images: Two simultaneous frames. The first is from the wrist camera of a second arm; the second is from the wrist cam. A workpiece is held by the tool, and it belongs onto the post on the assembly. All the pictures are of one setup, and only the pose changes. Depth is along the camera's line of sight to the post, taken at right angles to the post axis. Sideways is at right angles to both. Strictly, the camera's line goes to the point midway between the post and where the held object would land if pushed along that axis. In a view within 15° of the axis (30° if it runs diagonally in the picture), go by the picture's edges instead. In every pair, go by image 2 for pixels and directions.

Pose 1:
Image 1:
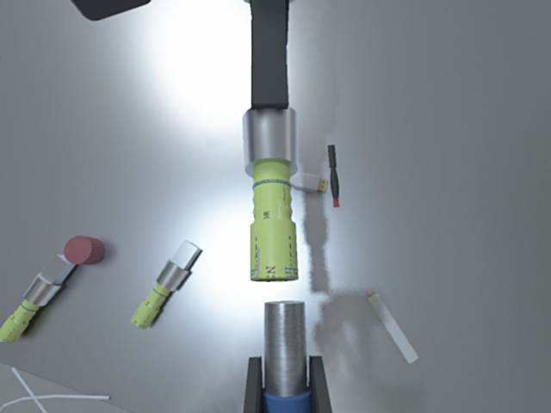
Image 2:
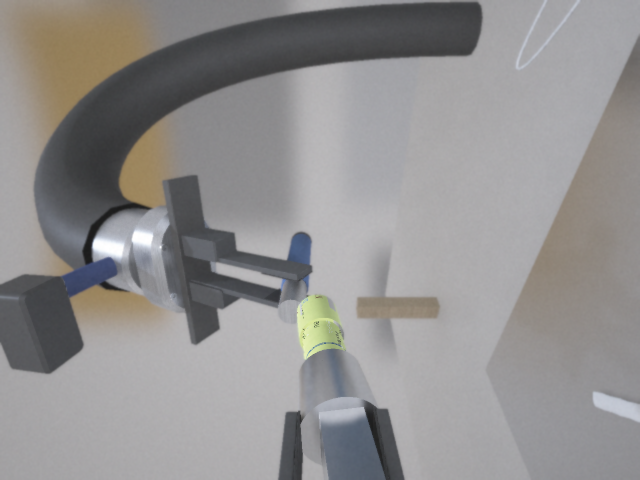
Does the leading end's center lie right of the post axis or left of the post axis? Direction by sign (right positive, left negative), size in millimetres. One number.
12

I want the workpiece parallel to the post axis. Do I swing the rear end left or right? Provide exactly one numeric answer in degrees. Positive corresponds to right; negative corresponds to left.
-6.2
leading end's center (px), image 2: [316, 312]
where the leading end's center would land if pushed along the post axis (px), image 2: [316, 305]
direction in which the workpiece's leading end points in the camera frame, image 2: [-0.11, -0.30, 0.95]

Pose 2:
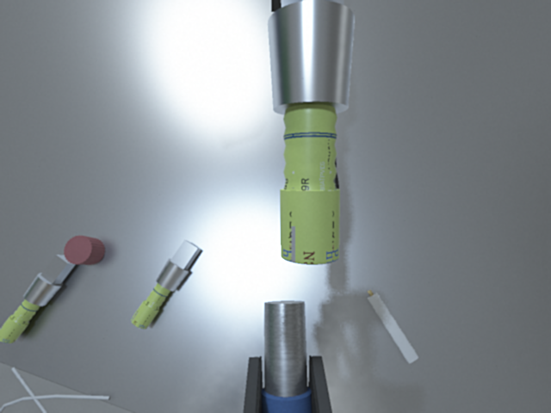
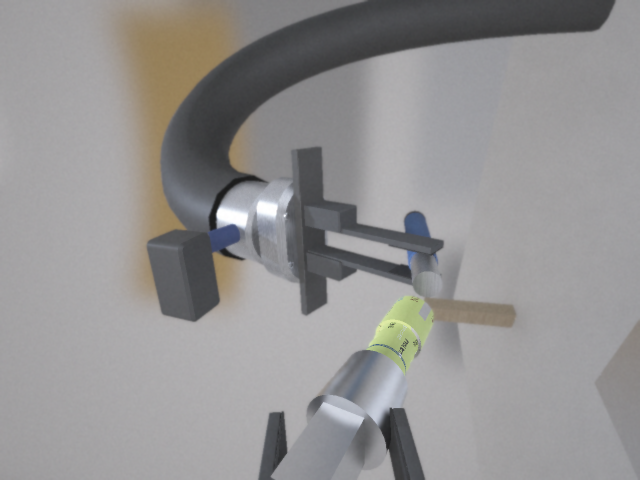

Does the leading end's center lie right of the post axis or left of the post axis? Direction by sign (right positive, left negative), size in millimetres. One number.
-8

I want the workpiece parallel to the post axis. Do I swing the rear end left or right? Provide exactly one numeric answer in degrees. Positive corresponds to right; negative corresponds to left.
18.5
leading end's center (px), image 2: [412, 314]
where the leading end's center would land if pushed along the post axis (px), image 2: [411, 299]
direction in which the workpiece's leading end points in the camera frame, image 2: [0.49, -0.31, 0.81]

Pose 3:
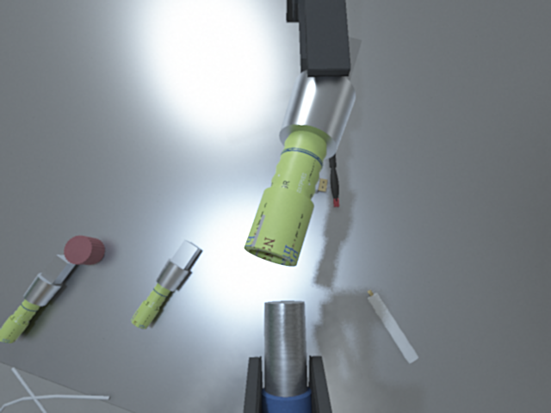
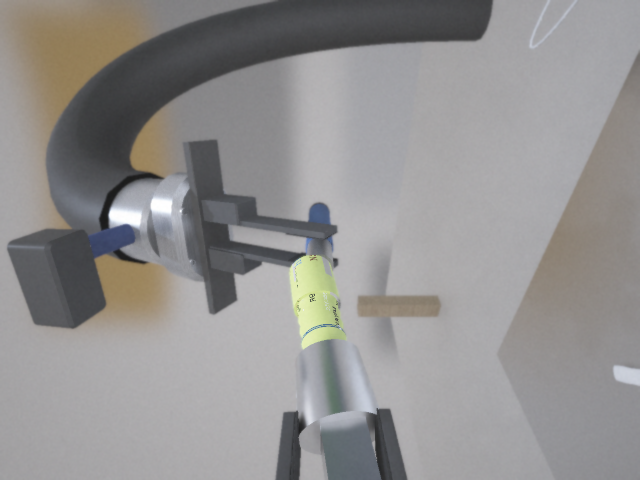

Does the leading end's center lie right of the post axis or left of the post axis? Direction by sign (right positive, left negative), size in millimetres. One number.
-4

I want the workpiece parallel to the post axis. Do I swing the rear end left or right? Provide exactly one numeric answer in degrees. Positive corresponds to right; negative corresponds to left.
-8.8
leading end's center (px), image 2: [310, 270]
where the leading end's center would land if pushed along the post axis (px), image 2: [311, 258]
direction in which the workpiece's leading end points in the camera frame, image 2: [-0.15, -0.60, 0.79]

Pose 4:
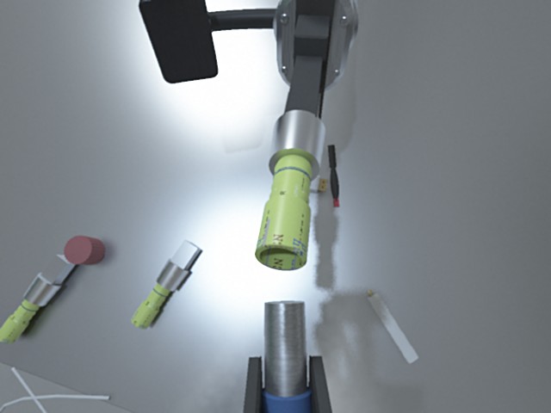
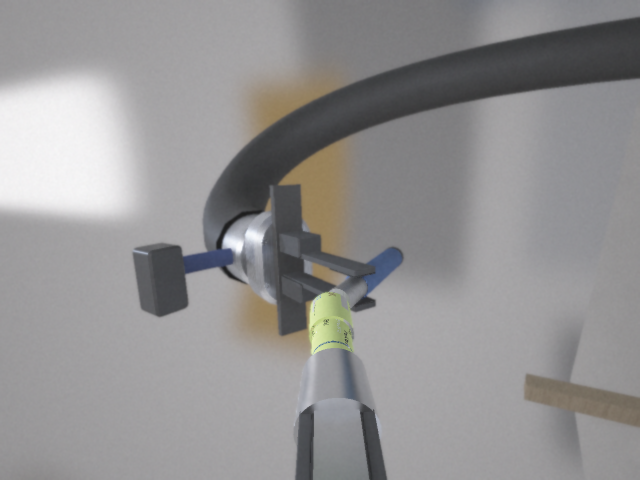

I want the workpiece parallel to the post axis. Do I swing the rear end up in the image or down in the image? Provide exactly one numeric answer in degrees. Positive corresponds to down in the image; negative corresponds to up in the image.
-23.8
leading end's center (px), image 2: [330, 309]
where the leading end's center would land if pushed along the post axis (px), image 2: [341, 300]
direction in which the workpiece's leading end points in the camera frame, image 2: [0.00, -0.32, 0.95]

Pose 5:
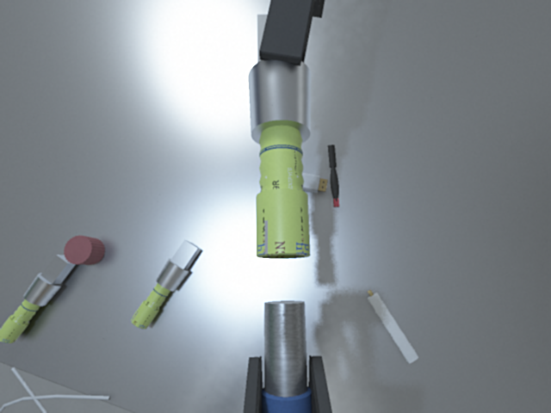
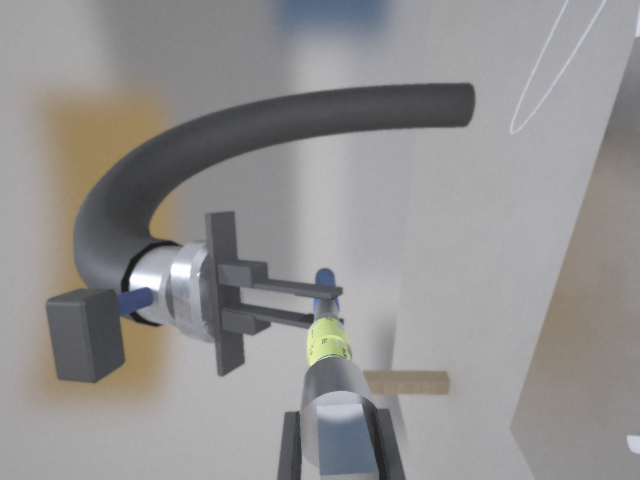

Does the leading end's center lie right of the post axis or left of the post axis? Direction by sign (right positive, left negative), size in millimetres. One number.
0

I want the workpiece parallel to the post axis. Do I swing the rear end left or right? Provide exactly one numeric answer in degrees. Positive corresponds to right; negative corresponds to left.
-2.1
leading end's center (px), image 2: [327, 336]
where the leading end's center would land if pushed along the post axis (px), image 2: [326, 324]
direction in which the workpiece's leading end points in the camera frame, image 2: [-0.03, -0.13, 0.99]

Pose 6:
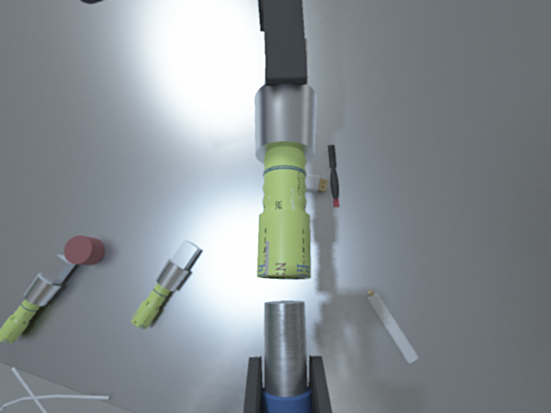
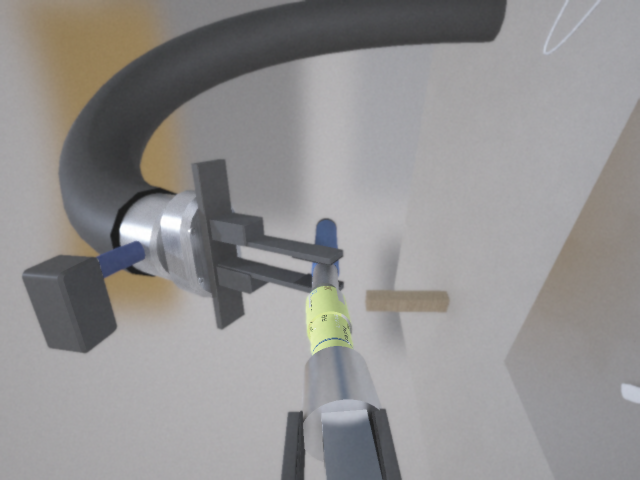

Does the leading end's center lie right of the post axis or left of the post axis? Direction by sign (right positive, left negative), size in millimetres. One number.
0

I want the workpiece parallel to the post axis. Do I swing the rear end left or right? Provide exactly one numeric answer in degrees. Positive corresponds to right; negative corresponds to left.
-4.8
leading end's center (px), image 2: [325, 303]
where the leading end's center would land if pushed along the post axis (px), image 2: [325, 295]
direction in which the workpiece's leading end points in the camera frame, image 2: [-0.06, -0.37, 0.93]
